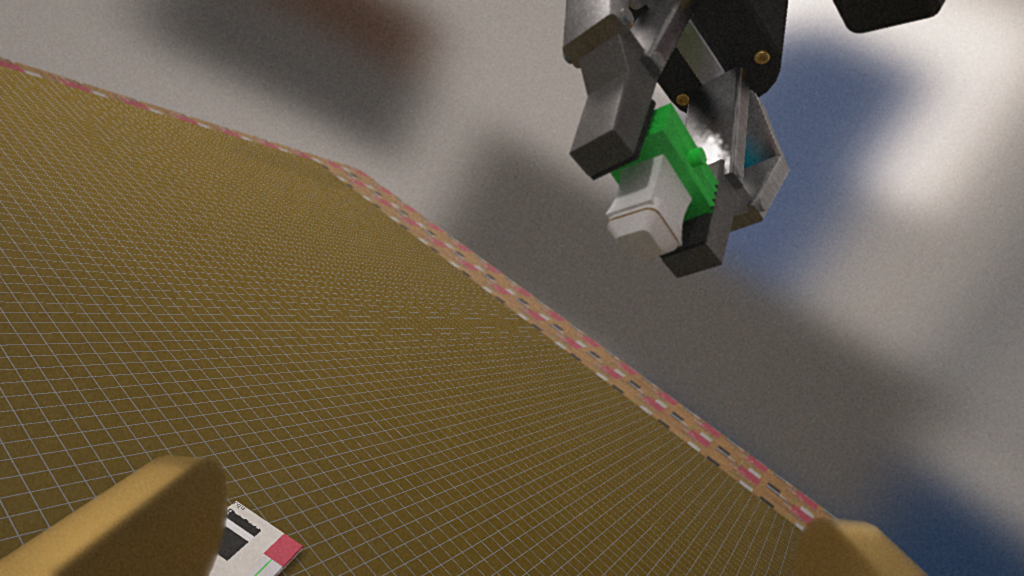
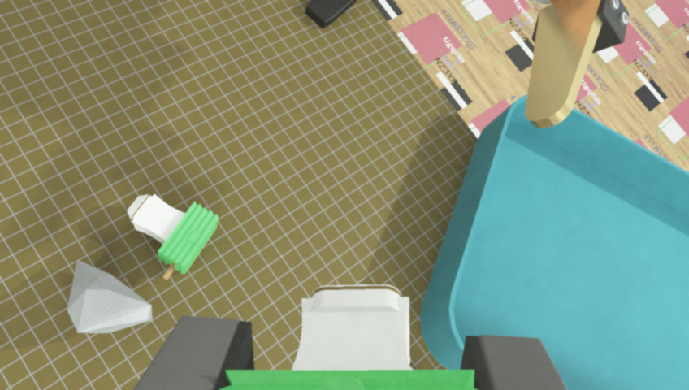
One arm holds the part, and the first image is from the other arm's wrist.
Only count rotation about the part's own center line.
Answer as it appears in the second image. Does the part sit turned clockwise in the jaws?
no
